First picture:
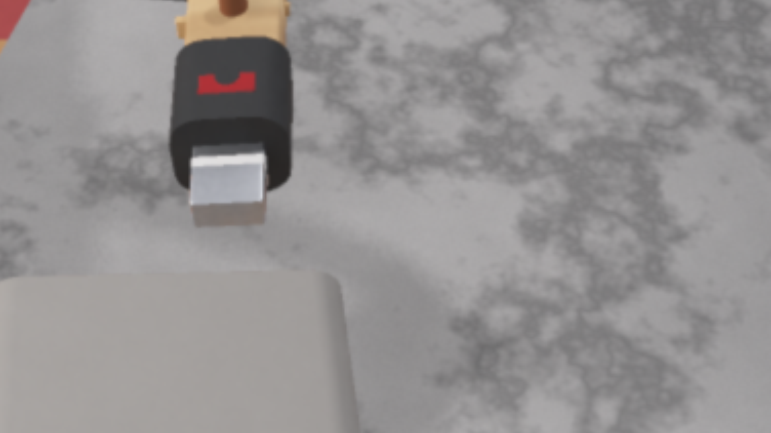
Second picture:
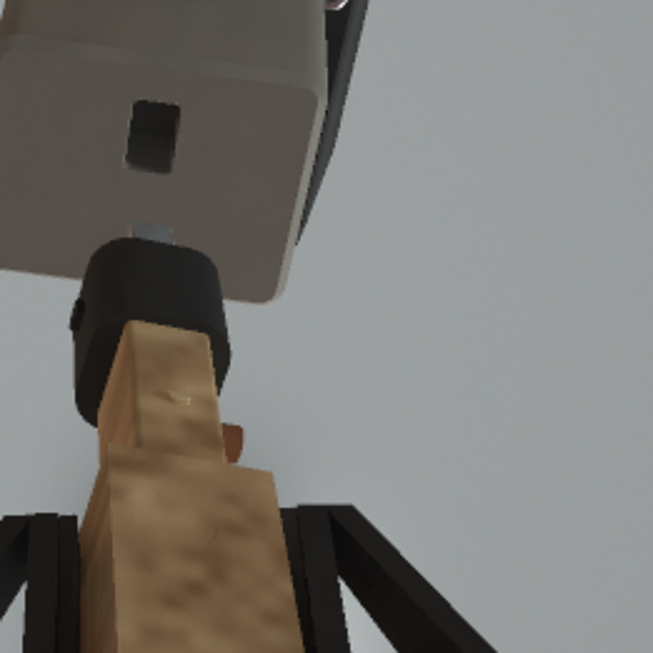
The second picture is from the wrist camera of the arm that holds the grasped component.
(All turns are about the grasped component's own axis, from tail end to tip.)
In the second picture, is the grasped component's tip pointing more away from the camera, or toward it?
Away

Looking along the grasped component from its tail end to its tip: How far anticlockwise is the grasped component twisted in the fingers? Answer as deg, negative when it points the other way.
-17
